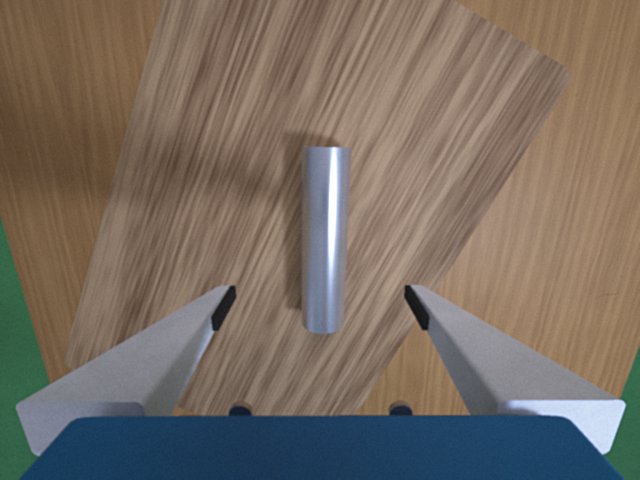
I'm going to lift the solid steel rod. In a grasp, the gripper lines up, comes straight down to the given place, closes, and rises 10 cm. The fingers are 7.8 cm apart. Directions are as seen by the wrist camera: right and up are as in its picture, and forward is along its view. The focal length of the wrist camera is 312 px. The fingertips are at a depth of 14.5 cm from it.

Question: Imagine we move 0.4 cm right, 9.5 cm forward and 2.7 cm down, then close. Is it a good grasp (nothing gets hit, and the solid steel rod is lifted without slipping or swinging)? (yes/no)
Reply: no

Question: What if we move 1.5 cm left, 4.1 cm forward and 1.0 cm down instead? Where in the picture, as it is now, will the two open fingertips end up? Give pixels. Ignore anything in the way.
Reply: [230, 296] and [361, 296]

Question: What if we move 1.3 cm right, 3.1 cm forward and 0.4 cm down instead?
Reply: [274, 289] and [412, 288]
